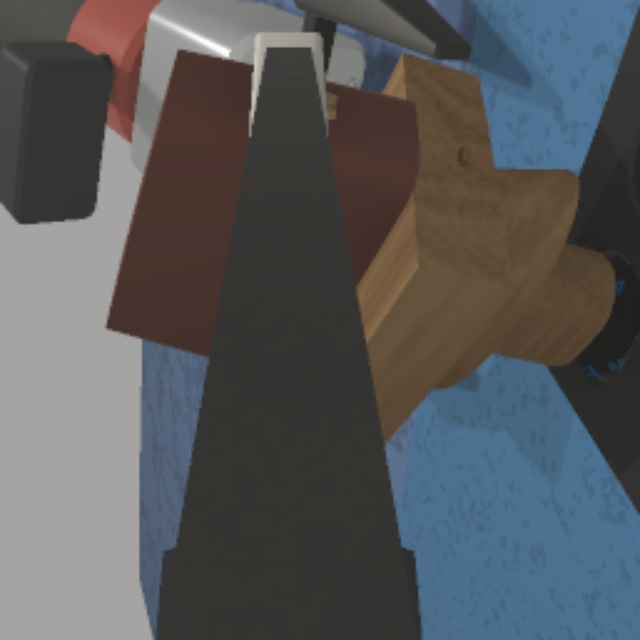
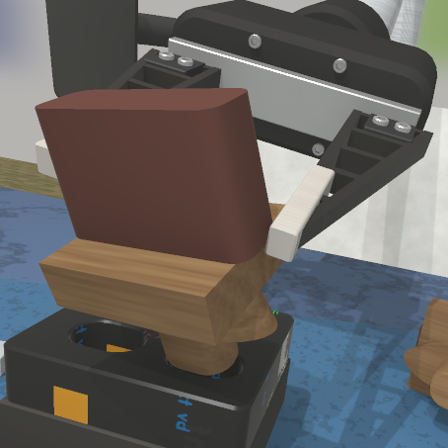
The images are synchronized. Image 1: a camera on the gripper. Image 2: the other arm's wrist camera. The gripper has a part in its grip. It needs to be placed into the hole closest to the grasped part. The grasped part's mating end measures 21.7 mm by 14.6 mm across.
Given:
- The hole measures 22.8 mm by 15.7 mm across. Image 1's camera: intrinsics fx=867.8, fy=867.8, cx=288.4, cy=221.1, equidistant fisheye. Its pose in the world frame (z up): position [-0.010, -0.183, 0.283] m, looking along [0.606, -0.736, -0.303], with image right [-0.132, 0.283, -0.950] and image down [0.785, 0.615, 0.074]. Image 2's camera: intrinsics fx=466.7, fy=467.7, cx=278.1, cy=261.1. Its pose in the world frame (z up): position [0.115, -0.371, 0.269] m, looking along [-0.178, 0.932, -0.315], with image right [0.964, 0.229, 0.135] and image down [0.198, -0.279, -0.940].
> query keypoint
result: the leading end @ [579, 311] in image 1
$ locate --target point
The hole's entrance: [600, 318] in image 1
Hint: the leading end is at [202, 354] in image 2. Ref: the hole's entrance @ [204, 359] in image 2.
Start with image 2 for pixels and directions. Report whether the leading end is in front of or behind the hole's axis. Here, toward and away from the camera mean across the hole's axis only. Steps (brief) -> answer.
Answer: Image 2: leading end at [202, 354], hole at [204, 359]
Image 1: leading end at [579, 311], hole at [600, 318]
Let g be the gap along the axis, d the offset away from image 2's camera, and s the offset to the right in image 2
s ≈ -0.7 mm
In image 2 it looks 1.3 mm out along the axis: 0.86 g + 0.52 d = 1.3
In image 1 it looks 3.2 mm out along the axis: 0.79 g - 0.53 d + 0.3 s = 3.2
Solving: g = 2.8 mm, d = -2.2 mm
Answer: In front
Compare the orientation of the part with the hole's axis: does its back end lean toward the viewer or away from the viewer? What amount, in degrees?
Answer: Toward, 12°
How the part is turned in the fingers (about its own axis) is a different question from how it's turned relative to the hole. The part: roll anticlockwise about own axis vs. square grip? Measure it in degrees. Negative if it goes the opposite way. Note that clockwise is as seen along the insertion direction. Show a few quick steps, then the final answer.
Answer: Across its leading end, its midline runs from [173, 346] to [233, 362]
Square in the fingers, that would run from [171, 349] to [235, 359]
So it's rolled about 6° clockwise
Answer: -6
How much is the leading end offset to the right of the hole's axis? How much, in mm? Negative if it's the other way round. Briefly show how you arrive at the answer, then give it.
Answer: Leading end at [202, 354], hole at [204, 359]
Gap along the axis ≈ 2.9 mm
Pushed straight in, it lands at [201, 363]
Its miss has a component of 2.3 px to the left
Scale that way ≈ 3.49 px/mm
Offset = 2.3 / 3.49 = 0.7 mm
Answer: -0.7
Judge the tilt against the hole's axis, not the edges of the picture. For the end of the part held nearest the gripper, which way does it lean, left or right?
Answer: left
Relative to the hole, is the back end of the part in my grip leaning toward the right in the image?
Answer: No
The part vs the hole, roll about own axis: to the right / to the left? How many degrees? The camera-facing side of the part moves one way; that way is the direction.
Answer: Left, 11°
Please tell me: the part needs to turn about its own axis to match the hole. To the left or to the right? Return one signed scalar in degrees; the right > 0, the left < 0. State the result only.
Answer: +11
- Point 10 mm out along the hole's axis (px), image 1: [550, 326]
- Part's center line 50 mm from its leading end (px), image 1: [280, 237]
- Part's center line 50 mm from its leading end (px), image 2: [160, 192]
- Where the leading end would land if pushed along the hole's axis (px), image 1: [593, 308]
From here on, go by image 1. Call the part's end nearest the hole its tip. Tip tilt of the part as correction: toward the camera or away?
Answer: As correction, the tip should be tilted 3° away from the camera.
